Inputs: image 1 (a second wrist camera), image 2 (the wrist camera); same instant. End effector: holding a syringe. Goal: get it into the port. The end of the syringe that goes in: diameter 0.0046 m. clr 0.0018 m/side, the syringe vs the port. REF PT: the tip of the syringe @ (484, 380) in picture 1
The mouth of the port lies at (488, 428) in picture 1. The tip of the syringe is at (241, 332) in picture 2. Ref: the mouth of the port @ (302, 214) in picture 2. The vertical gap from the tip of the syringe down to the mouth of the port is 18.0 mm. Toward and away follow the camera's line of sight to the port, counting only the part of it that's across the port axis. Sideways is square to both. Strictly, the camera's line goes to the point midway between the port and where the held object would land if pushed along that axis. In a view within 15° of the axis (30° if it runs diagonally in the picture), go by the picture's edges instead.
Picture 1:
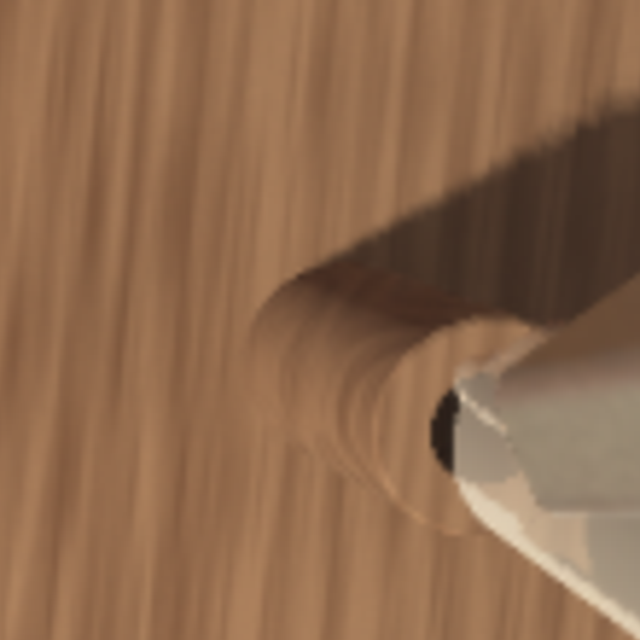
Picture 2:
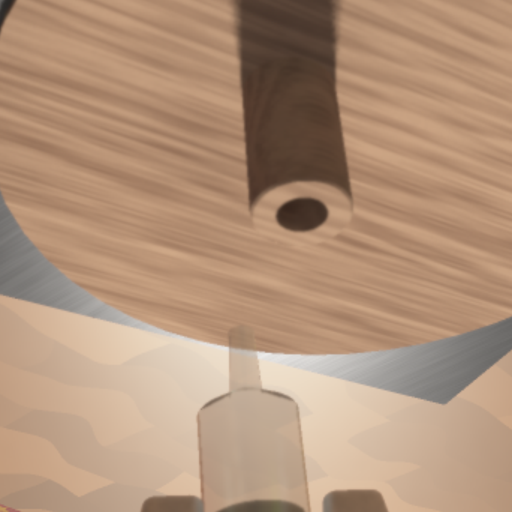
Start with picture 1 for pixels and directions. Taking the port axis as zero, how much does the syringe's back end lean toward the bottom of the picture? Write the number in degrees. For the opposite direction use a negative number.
3
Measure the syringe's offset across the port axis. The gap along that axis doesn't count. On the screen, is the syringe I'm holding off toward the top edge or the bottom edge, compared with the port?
top
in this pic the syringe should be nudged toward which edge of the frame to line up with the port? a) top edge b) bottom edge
b
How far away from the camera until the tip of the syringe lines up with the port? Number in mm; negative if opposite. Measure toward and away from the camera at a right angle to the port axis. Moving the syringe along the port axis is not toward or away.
11
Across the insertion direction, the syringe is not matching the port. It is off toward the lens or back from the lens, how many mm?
Toward the lens, 11 mm.
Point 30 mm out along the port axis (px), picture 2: (320, 381)
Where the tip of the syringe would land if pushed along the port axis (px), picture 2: (235, 237)
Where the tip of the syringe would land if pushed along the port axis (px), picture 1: (370, 331)
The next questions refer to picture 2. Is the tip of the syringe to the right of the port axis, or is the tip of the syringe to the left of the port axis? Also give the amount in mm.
11 mm left
